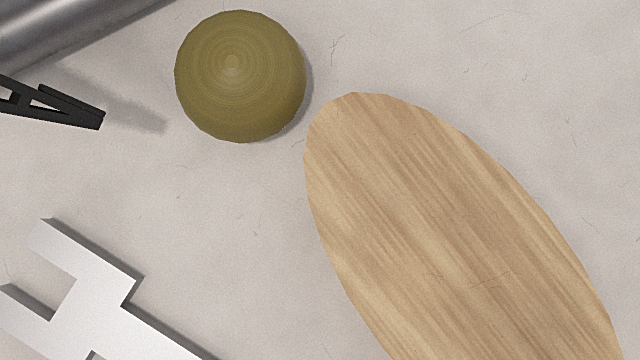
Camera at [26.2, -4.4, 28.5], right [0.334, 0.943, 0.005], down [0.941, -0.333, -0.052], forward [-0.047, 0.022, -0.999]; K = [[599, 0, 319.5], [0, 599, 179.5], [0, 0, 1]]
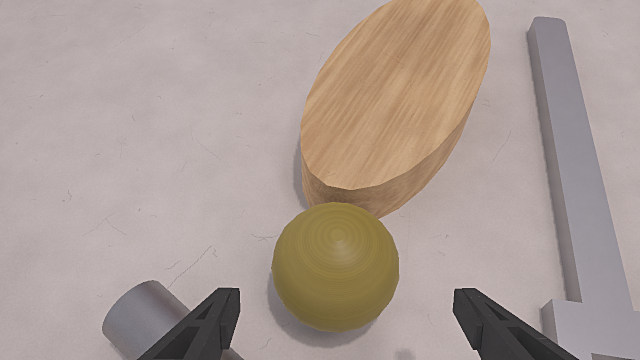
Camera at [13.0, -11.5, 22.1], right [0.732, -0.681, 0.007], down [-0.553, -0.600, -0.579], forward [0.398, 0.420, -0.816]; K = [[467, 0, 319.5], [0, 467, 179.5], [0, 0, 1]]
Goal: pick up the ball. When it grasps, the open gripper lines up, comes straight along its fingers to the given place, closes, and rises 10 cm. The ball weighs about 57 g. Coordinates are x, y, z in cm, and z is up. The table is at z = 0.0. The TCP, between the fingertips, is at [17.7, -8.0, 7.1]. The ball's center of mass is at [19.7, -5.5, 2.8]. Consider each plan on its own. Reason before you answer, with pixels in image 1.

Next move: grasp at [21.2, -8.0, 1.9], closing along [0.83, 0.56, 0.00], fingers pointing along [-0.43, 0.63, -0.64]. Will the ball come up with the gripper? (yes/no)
Open fingertips: [137, 85] and [265, 178]
Their height above the table: 1.9 cm
Way in: clear.
The fingers overlap it by 0.2 cm from their tips.
They only catch its edge, so the first finger pushes it aside.
Answer: no

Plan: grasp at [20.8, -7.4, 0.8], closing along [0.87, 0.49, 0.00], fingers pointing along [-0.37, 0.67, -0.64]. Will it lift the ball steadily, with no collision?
Open fingertips: [158, 71] and [272, 172]
Their height above the table: 0.8 cm
Way in: clear.
The fingers overlap it by 0.9 cm from their tips.
They only catch its edge, so the first finger pushes it aside.
Answer: No.
